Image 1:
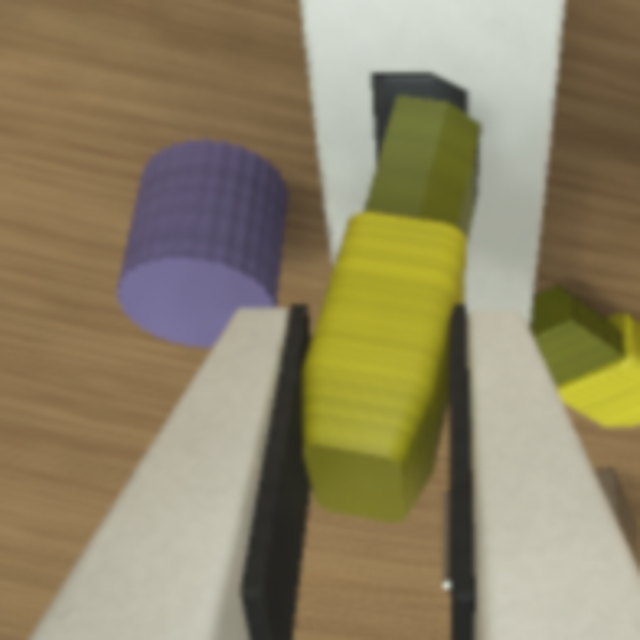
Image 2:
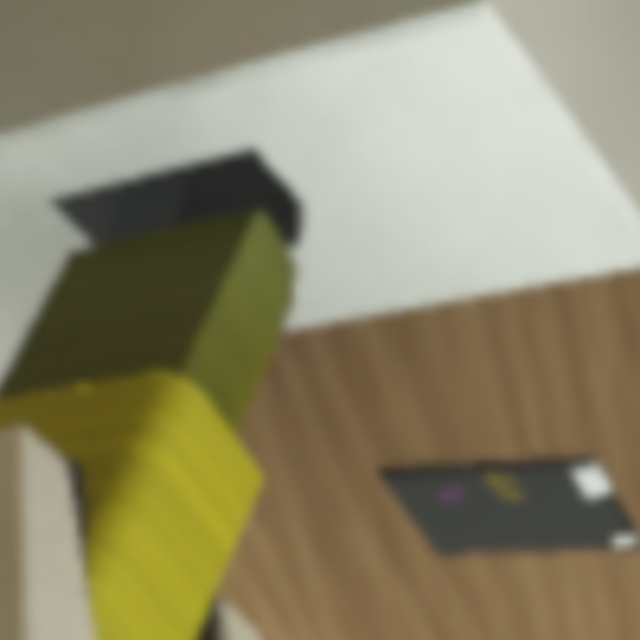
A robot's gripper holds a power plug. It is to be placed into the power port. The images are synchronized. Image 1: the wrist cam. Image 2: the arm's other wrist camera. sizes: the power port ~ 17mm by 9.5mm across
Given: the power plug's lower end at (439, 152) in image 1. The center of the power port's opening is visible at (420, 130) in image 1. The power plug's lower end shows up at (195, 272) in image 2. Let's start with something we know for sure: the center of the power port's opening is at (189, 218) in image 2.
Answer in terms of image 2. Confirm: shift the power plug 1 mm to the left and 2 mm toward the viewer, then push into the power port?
Not yet. Swing the power plug's rear end 8° to the right and 7° away from the viewer, pivoting on its tip. Then make that move, and slide it straight in.
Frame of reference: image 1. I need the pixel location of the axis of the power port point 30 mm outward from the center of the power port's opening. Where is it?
(417, 368)
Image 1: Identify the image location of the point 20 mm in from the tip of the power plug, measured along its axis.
(401, 305)
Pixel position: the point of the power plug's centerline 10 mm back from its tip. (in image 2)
(145, 375)
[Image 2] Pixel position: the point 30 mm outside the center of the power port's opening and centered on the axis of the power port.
(80, 597)
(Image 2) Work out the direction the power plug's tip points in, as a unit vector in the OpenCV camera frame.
[0.38, -0.78, 0.50]
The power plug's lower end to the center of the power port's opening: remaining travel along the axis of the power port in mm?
3 mm
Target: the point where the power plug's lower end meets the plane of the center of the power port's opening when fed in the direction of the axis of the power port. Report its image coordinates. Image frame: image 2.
(205, 235)
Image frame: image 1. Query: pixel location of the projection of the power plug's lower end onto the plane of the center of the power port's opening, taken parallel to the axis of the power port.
(439, 130)
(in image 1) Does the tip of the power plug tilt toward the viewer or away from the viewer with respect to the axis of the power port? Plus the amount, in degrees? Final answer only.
0°
